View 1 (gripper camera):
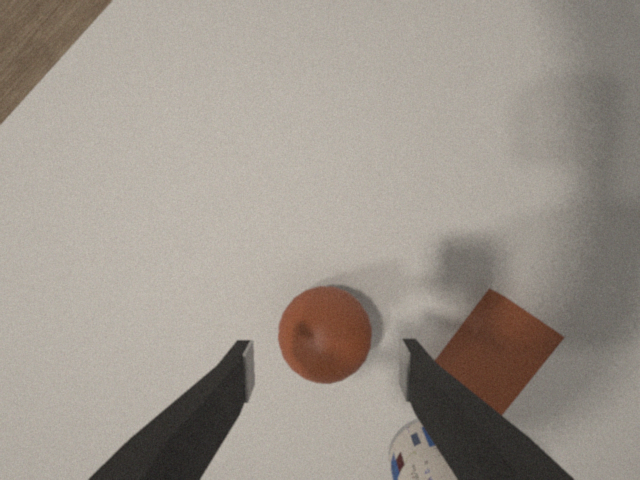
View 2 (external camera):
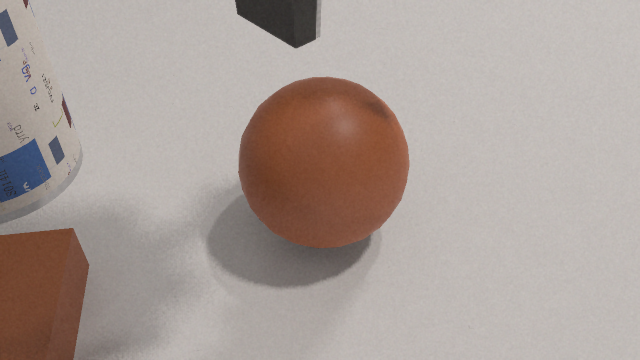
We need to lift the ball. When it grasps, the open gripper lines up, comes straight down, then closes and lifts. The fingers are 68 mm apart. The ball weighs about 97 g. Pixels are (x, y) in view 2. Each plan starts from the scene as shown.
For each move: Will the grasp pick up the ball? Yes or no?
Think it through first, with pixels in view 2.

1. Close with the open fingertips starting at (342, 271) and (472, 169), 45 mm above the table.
Way in: clear.
Between the pads: nothing. They close 6 mm to the side of it.
Answer: No

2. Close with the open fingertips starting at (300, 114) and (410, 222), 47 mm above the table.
Way in: a finger hits the ball at (302, 81).
Answer: No
